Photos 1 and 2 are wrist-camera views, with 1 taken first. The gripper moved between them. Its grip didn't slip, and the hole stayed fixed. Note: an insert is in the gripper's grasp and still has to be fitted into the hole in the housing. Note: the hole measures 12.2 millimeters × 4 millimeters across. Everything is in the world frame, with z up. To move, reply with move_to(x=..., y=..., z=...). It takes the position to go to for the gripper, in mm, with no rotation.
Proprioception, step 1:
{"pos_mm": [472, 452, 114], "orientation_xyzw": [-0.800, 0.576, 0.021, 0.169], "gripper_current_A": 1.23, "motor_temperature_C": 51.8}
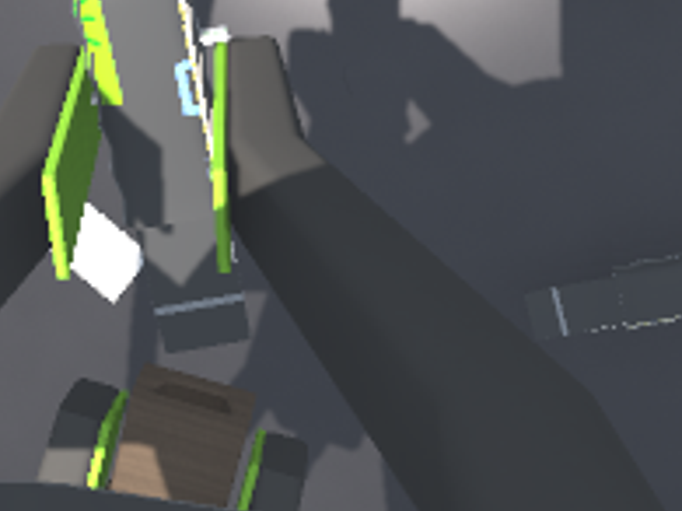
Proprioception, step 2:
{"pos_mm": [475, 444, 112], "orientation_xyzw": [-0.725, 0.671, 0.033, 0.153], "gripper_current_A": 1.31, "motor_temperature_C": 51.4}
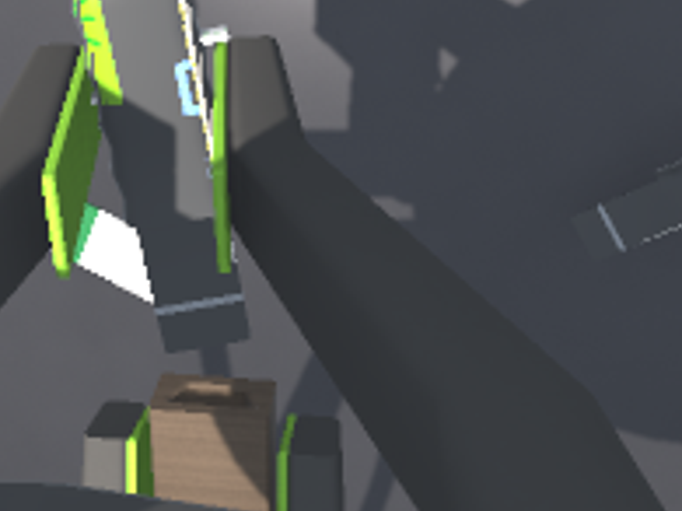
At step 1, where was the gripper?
[472, 452, 114]
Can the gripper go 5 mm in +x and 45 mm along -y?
move_to(x=480, y=399, z=112)
